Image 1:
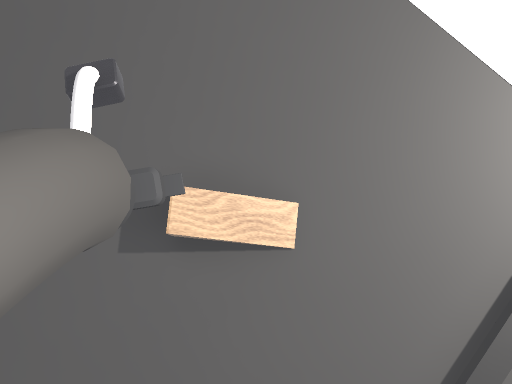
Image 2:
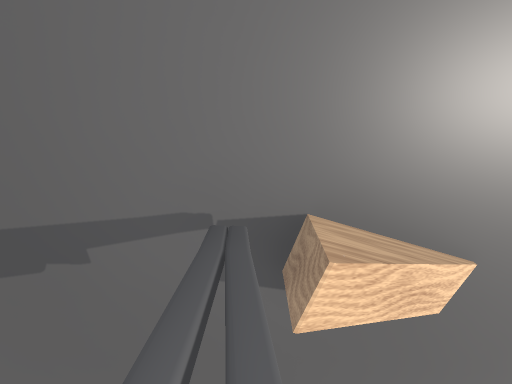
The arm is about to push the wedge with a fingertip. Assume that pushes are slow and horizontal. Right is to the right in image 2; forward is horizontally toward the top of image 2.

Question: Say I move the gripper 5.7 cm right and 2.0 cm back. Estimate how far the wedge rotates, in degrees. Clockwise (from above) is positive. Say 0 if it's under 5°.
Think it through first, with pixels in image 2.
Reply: The push goes from [228, 233] to [334, 264].
In image 2, it goes mostly right.
The center of mass is at [364, 276].
The push's line passes through the center of mass.
Pushing right, through the center of mass, slides it with almost no turn.
Answer: 0
